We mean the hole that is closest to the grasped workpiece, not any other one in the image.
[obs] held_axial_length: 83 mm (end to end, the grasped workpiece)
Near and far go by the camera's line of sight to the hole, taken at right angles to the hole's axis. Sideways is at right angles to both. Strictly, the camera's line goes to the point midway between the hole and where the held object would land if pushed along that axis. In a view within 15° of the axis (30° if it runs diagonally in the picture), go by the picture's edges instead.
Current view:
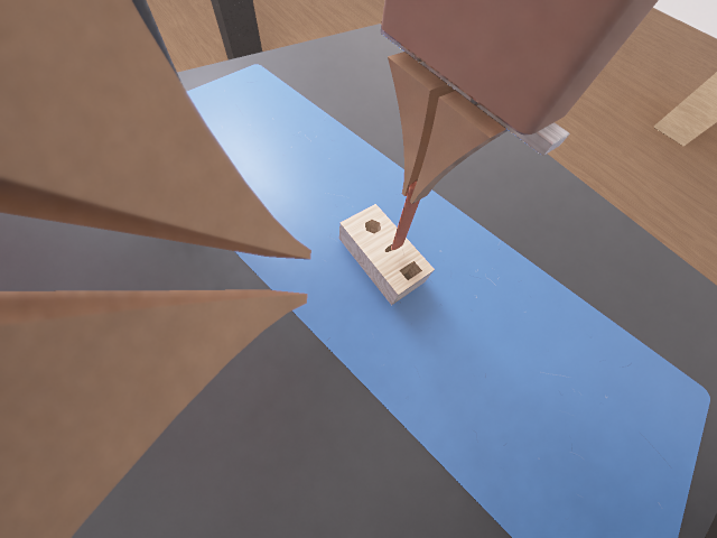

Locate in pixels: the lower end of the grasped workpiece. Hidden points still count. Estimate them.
[397, 246]
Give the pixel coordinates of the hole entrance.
[391, 247]
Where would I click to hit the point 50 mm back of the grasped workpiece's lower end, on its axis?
[408, 213]
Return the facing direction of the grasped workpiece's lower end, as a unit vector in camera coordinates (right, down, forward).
[-0.04, 0.42, 0.91]
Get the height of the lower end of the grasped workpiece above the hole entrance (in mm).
10.0 mm
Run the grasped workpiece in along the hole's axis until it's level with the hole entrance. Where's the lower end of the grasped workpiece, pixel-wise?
[395, 251]
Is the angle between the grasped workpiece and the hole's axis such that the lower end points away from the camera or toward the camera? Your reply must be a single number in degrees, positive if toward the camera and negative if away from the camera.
-3
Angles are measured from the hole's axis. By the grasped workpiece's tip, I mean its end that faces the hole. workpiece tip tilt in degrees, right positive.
2
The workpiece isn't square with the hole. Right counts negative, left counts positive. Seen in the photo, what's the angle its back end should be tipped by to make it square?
-2°
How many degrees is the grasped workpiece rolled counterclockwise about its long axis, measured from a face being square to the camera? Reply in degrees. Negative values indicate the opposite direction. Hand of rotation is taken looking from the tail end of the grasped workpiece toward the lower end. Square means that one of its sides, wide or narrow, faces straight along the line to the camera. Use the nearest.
-34
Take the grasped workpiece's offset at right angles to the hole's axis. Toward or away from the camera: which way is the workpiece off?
Toward the camera
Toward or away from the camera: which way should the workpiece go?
Away from the camera
